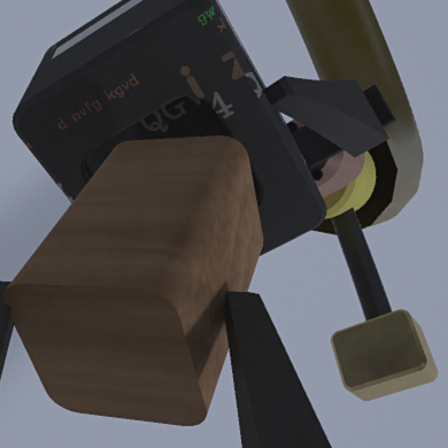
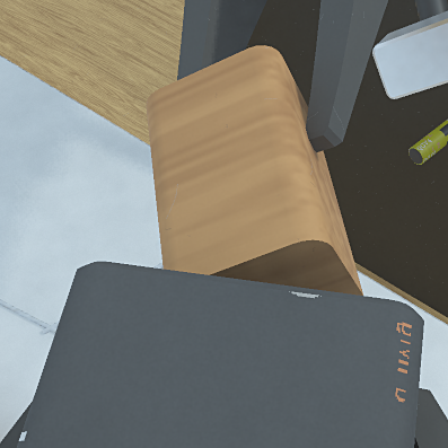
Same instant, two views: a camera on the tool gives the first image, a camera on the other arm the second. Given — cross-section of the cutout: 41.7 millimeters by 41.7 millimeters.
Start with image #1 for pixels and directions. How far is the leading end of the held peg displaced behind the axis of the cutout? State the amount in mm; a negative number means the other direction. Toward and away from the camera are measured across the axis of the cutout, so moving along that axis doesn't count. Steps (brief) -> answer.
Image #1: tip at [187, 200], cutout at [173, 182]
Image #2: tip at [271, 301], cutout at [250, 346]
Let g be the gap along the axis, d the offset away from image #1's camera, and s the offset to the right in image #1
s ≈ 3.6 mm
In image #1 it looks 5.3 mm out along the axis: 0.45 g + 0.89 d - 0.02 s = 5.3
In image #2 it looks 11.2 mm out along the axis: 0.95 g + 0.26 d + 0.19 s = 11.2
Solving: g = 10.9 mm, d = 0.5 mm
Final answer: +0.5

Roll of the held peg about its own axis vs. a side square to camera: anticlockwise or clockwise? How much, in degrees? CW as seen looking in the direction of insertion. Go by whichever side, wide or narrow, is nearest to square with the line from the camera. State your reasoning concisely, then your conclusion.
Across its tip, its midline runs from [124, 201] to [256, 199]
Square to the camera, that would run from [125, 167] to [250, 233]
So it's rolled about 35° anticlockwise
Final answer: anticlockwise, 35°

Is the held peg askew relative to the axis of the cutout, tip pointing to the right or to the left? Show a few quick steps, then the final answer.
Tip at [187, 200]
50 mm back along its center line: [121, 327]
If it were straight, that would be at [199, 314]
The difference has a component of 79.7 px to the left
At about 4.7 px/mm, that's 79.7 / 4.7 = 17.0 mm
Its tail end leans asin(17.0 / 50) = 20° that way, so its tip points to the right
Final answer: right

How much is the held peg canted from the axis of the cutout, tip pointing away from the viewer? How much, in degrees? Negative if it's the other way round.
-5

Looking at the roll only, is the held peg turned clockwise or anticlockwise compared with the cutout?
clockwise

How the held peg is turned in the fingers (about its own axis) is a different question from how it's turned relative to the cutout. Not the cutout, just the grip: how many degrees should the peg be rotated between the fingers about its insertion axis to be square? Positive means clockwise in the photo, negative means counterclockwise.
18°

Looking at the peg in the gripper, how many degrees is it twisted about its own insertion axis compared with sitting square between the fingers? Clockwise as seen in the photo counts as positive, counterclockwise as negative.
-18°

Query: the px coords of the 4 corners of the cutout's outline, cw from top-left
[72, 161], [199, 86], [270, 202], [151, 264]

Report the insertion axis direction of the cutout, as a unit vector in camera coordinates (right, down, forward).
[-0.03, -0.50, 0.87]

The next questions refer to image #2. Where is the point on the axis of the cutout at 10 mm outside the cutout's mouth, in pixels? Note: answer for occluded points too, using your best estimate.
[258, 306]

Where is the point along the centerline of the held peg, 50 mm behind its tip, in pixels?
[240, 142]

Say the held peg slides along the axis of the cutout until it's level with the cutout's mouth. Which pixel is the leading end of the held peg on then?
[263, 345]

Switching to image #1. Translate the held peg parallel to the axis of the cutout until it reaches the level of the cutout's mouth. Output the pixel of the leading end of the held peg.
[186, 182]

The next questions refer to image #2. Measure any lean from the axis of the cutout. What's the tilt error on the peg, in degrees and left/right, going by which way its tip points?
19° right
